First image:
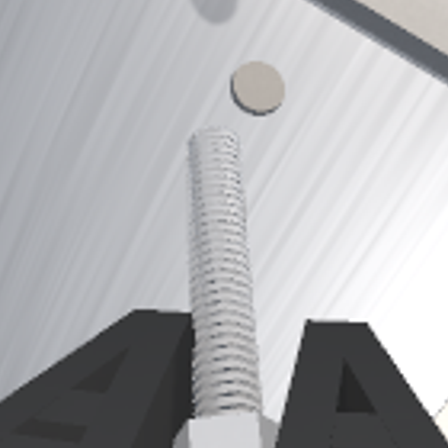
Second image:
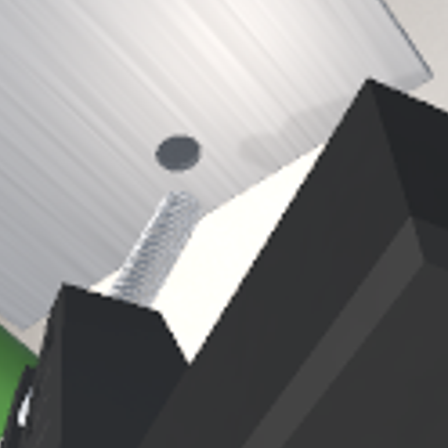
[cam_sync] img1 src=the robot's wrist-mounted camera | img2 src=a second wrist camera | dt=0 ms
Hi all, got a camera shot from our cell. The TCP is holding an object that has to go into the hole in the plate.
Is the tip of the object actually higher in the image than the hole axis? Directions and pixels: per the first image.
no
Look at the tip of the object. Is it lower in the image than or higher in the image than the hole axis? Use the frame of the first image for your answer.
lower
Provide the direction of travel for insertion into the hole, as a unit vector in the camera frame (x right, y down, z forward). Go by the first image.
[0.02, -0.30, 0.95]
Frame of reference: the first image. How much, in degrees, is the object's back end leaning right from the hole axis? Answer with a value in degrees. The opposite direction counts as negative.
+12
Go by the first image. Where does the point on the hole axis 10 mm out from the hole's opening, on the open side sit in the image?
(236, 119)
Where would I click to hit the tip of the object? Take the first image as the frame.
(213, 144)
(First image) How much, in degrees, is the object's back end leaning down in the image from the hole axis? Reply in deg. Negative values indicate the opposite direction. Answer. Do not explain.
+23
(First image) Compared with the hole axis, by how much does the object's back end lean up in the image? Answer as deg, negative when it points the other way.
-23
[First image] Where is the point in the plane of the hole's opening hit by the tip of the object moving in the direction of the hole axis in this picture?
(243, 100)
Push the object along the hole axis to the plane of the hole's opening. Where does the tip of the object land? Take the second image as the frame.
(173, 141)
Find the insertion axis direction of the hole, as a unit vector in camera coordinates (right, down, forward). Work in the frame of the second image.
[-0.08, -0.76, 0.65]
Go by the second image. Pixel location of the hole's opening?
(178, 153)
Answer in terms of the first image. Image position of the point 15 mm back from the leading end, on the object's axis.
(219, 275)
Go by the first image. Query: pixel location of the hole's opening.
(257, 88)
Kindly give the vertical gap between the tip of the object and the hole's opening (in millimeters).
13.1
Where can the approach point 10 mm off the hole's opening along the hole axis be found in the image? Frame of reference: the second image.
(186, 202)
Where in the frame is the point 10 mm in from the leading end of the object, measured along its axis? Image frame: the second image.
(150, 263)
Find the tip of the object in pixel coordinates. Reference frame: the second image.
(183, 206)
